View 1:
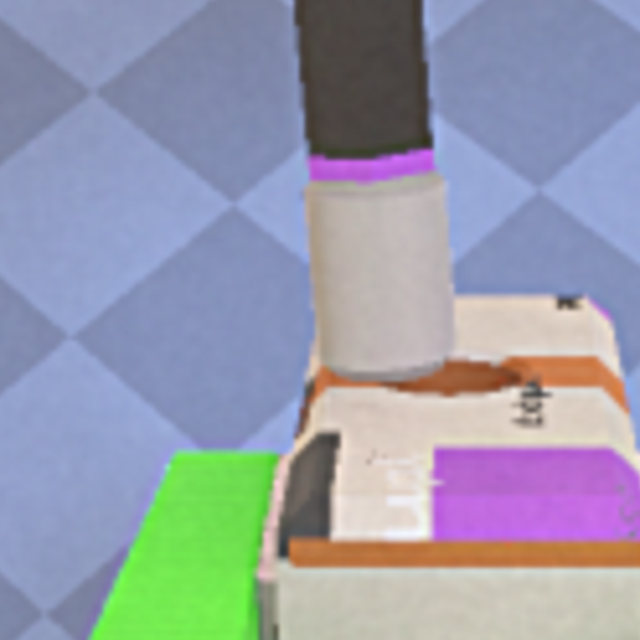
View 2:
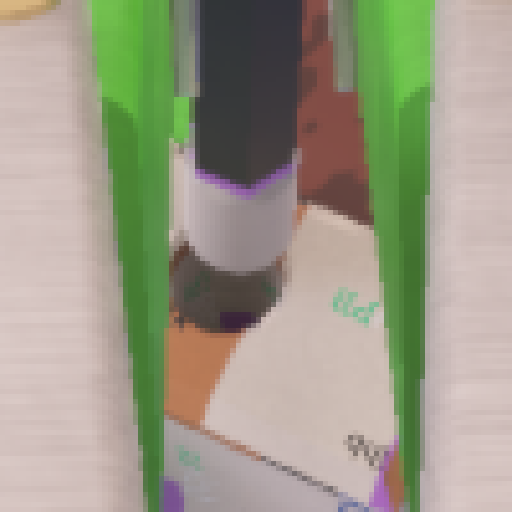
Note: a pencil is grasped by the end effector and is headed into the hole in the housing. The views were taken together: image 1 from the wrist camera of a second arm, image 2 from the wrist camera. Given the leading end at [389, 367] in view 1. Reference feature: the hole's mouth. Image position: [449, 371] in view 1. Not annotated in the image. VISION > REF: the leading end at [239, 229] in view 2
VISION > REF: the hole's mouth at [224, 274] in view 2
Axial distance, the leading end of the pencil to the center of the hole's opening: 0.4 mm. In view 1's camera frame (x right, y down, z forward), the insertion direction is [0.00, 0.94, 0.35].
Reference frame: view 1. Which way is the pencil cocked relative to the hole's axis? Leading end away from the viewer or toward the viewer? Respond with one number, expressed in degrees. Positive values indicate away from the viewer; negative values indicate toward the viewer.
-1

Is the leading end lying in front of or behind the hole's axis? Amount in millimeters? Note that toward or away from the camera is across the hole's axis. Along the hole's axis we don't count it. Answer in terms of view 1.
in front, 0.5 mm

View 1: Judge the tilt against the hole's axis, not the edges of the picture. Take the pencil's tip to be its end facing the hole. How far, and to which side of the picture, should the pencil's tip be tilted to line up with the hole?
4° to the left

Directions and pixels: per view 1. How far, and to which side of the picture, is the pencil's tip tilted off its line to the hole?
4° to the right
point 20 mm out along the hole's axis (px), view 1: [449, 34]
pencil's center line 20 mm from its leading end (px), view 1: [360, 29]
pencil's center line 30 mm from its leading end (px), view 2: [246, 10]
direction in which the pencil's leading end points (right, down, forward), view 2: [-0.03, 0.66, 0.75]
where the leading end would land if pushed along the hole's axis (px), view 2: [239, 231]
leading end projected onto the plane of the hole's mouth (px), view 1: [389, 373]
